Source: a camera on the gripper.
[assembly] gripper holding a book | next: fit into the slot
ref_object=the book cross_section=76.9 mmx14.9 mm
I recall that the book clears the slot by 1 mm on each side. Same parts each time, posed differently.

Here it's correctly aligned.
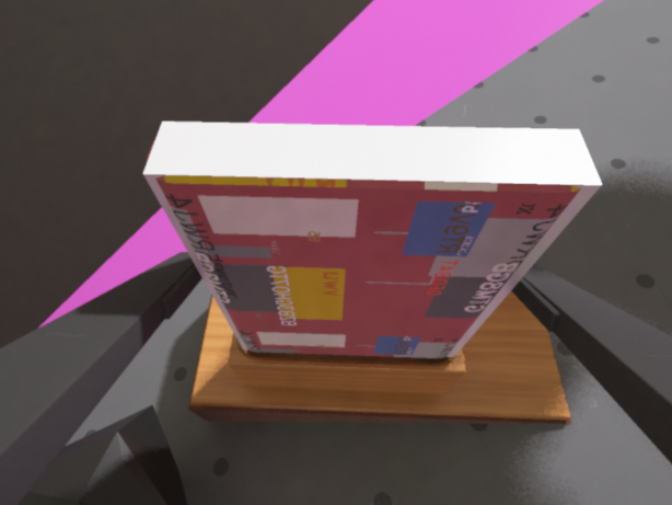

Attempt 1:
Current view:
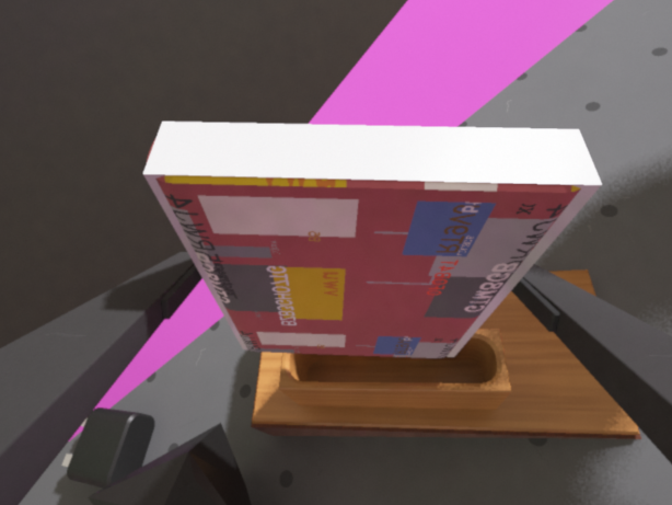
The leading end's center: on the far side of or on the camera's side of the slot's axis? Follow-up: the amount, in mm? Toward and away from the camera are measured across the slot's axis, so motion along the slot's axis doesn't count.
Far side, 9.1 mm
